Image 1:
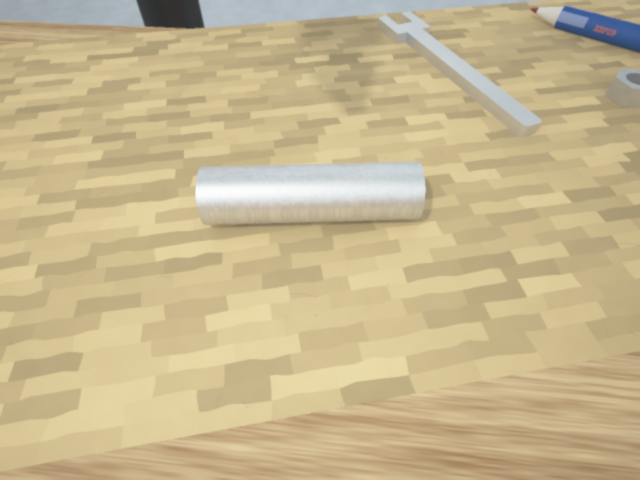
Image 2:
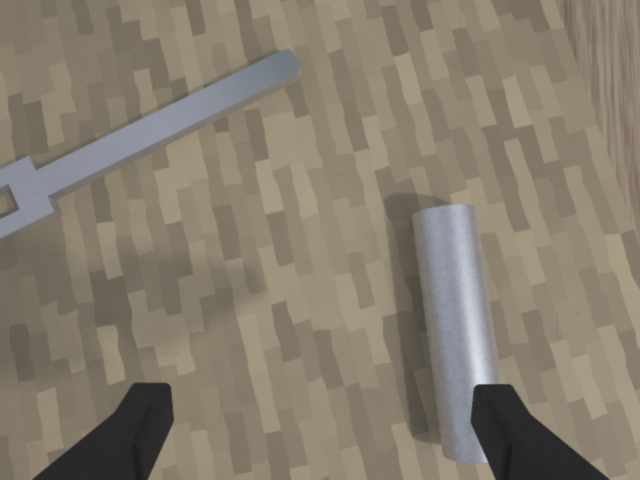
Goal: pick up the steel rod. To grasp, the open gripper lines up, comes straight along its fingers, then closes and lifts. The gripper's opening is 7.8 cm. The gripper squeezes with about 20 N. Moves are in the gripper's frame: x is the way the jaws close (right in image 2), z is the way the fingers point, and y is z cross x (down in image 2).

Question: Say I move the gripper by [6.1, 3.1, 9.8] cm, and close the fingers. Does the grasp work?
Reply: Yes
